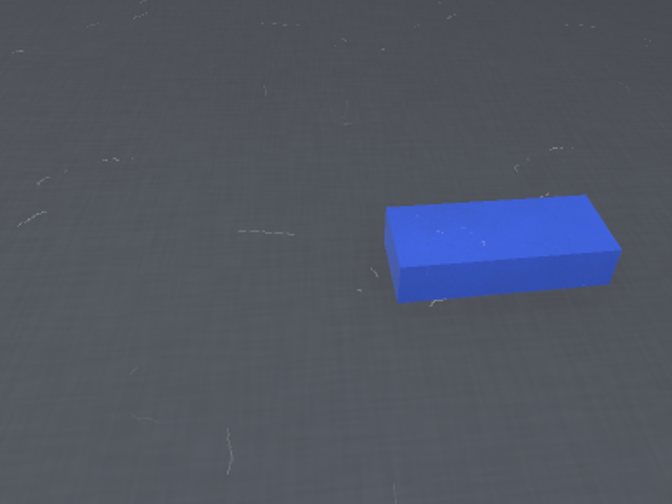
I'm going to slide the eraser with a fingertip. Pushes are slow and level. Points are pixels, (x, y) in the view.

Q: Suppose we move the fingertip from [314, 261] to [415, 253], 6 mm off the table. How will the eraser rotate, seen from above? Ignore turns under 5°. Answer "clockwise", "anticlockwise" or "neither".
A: neither
